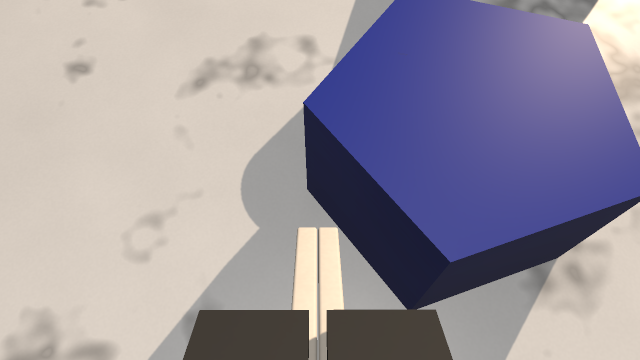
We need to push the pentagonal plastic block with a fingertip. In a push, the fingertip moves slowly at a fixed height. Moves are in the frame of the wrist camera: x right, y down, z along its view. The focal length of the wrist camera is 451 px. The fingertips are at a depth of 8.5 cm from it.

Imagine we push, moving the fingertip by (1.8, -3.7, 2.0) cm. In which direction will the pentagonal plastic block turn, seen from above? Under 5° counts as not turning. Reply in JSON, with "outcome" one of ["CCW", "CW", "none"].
{"outcome": "CW"}

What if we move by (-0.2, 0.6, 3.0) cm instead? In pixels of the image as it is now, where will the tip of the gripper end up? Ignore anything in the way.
(310, 260)

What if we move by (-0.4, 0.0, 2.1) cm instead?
(302, 241)

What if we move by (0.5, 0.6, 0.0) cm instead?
(344, 290)

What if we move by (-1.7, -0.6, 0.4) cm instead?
(233, 222)
